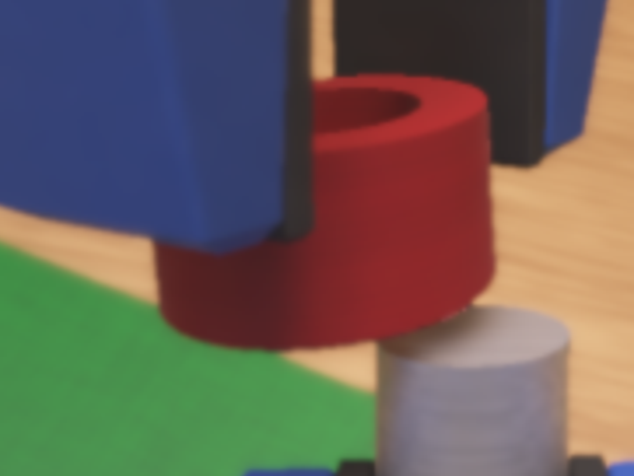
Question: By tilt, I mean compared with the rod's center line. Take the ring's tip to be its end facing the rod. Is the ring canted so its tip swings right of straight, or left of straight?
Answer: Right
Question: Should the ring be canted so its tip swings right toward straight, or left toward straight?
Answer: Left
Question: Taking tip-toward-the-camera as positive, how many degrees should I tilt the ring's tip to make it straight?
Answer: 4.5 degrees
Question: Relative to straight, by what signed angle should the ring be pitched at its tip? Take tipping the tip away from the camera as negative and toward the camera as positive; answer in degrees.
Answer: +4.5°
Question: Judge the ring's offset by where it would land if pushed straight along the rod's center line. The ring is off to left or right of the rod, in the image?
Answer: Left
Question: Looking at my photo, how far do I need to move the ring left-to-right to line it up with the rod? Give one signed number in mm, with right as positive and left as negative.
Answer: +8.5 mm
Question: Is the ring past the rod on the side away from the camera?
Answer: Yes
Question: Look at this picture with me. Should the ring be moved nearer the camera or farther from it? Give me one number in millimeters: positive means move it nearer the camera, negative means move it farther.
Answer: +3.6 mm
